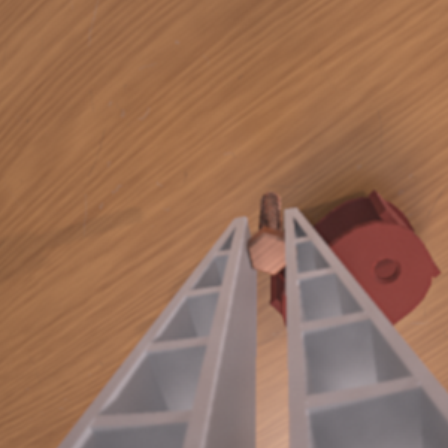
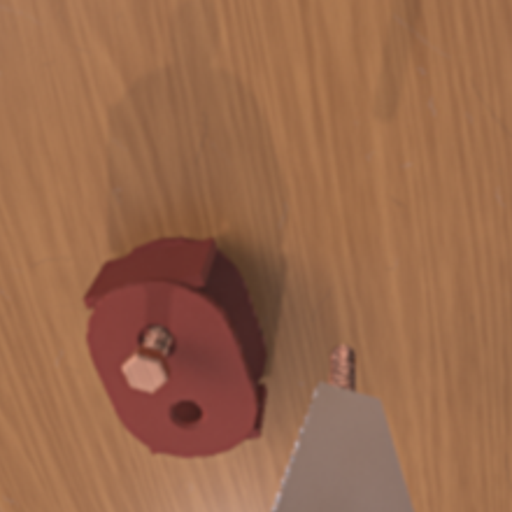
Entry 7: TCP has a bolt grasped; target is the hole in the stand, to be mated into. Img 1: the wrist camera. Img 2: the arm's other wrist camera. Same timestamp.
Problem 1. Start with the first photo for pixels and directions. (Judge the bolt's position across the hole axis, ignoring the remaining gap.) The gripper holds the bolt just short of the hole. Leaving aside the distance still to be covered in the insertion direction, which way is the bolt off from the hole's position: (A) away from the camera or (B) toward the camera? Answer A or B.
B
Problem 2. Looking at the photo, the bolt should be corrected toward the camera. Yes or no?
No
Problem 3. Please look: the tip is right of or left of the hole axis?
Left
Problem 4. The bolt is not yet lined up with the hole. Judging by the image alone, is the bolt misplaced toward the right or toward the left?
Toward the left
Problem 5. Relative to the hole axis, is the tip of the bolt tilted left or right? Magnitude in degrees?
0.0 deg
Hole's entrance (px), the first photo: (386, 270)
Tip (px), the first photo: (270, 201)
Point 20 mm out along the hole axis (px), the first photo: (399, 301)
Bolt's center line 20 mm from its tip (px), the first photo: (269, 226)
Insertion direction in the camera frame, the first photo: [0.01, -0.25, 0.97]
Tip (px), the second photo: (343, 355)
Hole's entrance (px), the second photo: (187, 414)
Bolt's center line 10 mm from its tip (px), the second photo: (342, 379)
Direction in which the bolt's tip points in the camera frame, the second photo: [0.03, -0.32, 0.95]
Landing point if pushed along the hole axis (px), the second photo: (343, 348)
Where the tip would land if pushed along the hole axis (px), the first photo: (270, 198)
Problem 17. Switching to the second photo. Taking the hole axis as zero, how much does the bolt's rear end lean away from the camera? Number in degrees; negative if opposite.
0.0
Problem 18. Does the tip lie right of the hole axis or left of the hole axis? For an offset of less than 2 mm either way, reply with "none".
Right
